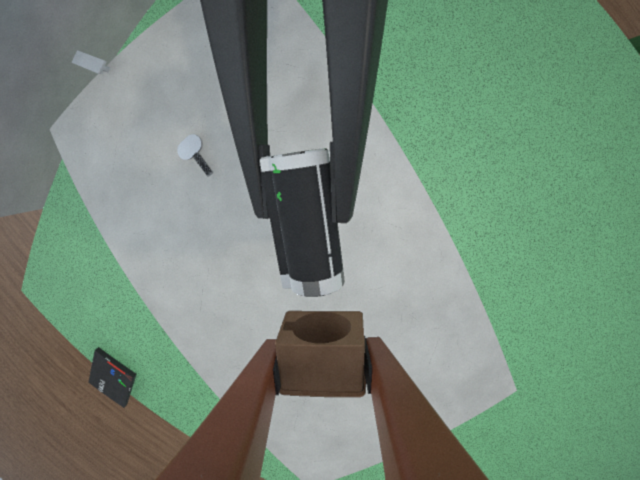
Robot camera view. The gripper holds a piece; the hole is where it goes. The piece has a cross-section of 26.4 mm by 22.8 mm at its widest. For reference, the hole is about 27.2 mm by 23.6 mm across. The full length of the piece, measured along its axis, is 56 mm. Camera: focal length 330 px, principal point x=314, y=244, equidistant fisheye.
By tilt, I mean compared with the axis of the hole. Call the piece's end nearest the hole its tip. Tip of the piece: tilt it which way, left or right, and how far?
5° to the left
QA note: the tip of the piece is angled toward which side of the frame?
Right
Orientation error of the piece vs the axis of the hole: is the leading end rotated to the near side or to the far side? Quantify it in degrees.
near side, 1°
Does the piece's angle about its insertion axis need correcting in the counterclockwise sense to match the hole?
Yes.
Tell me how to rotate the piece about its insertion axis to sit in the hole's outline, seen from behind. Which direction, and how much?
Counterclockwise, 6 degrees
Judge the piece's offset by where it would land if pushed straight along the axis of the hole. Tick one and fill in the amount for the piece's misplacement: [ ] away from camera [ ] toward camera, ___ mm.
Away from camera, 15 mm
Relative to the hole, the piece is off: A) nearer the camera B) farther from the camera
B
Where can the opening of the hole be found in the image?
x=321, y=326
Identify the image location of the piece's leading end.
x=318, y=285
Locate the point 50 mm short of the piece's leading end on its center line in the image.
x=300, y=166
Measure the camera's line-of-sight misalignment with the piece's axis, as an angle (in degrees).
66°
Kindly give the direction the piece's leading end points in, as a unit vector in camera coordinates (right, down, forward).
[0.14, 0.95, 0.29]
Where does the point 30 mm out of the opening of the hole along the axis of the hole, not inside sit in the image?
x=318, y=255
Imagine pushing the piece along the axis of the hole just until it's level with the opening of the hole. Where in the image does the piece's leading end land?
x=319, y=308
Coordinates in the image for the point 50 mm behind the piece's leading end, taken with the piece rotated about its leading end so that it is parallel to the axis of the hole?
x=312, y=165
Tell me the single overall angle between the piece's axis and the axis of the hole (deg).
5°
